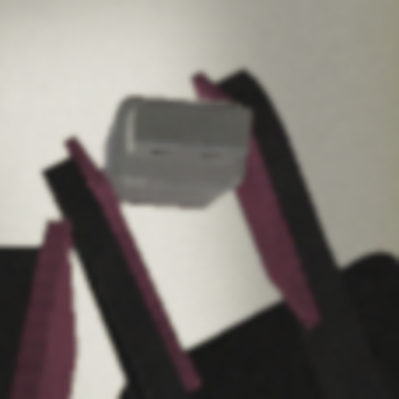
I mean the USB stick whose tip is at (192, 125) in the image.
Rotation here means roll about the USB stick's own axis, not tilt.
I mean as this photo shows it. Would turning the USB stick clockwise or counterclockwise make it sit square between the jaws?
counterclockwise
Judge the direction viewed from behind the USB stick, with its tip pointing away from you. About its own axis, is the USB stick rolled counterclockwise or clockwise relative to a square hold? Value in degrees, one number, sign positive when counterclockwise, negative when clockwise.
31
